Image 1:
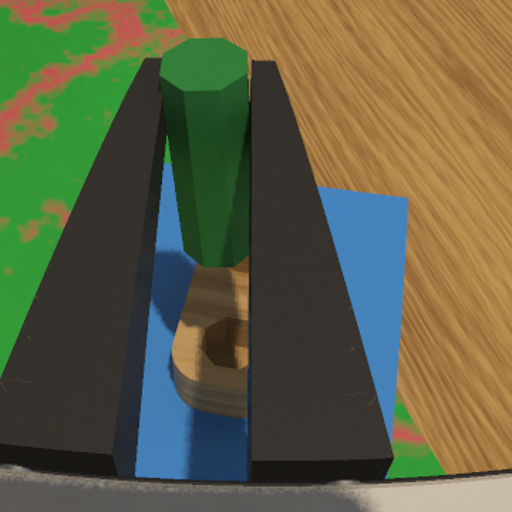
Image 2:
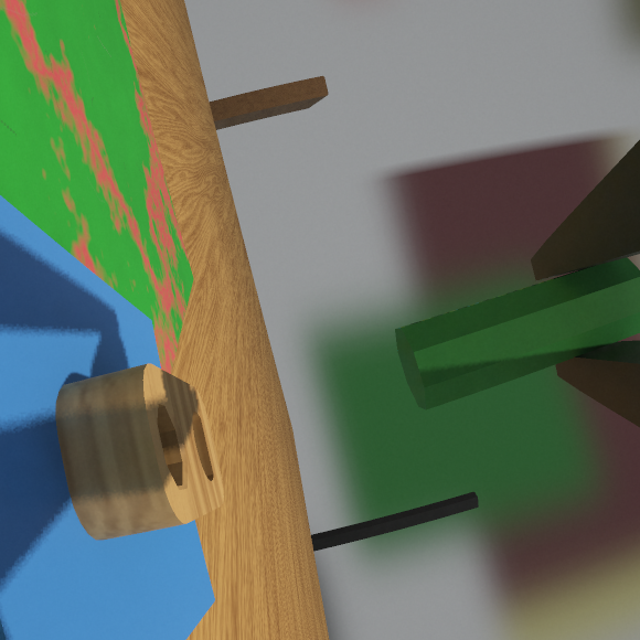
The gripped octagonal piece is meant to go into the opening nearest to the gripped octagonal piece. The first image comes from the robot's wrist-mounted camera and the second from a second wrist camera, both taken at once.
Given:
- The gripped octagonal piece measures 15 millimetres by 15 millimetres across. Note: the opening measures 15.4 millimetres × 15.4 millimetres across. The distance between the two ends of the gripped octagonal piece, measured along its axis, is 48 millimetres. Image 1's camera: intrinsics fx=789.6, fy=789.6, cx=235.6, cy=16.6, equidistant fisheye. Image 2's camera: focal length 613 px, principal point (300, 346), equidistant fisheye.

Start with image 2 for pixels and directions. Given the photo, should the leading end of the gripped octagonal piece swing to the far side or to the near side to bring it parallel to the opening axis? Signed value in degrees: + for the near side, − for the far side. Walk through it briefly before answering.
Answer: If it were straight, the gripped octagonal piece would be seen about 100° from end-on
It's seen about 100° from end-on
Its back end leans 100 - 100 = 0°
=> 0

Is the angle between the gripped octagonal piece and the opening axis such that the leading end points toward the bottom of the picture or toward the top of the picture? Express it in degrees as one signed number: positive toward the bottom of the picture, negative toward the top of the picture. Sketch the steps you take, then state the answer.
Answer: Leading end at (410, 368)
30 mm back along its center line: (556, 319)
If it were straight, that would be at (559, 329)
The difference has a component of 10.1 px toward the top of the picture
At about 5.31 px/mm, that's 10.1 / 5.31 = 1.9 mm
Its back end leans asin(1.9 / 30) = 4° that way, so its leading end points toward the bottom of the picture
=> +4

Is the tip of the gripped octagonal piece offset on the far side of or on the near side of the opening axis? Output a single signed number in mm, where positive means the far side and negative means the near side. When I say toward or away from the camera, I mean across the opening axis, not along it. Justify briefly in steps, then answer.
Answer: Image 2: leading end at (410, 368), opening at (173, 444)
Image 1: leading end at (219, 240), opening at (232, 341)
Let g be the gap along the axis, d the offset away from image 2's camera, and s the offset downward in image 2
s ≈ -3.1 mm
In image 2 it looks 43.2 mm out along the axis: 0.97 g + 0.23 d = 43.2
In image 1 it looks 21.6 mm out along the axis: 0.53 g + 0.85 d - 0.07 s = 21.6
Solving: g = 45.3 mm, d = -3.1 mm
=> -3.1
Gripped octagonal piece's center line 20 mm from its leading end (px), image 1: (213, 174)
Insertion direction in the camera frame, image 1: [-0.02, 0.82, 0.57]
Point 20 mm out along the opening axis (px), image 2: (278, 419)
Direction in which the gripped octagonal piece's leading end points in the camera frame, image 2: [-0.95, 0.30, -0.02]
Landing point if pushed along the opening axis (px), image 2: (166, 428)
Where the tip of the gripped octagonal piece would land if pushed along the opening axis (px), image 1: (219, 348)

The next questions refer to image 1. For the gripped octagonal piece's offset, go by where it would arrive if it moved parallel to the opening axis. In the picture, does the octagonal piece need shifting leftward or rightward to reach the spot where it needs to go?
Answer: It needs shifting rightward.

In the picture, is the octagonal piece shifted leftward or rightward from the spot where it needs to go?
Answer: It's shifted leftward.

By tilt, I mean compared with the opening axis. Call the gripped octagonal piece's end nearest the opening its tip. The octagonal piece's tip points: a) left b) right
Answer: b

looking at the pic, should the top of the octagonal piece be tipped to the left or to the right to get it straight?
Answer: right
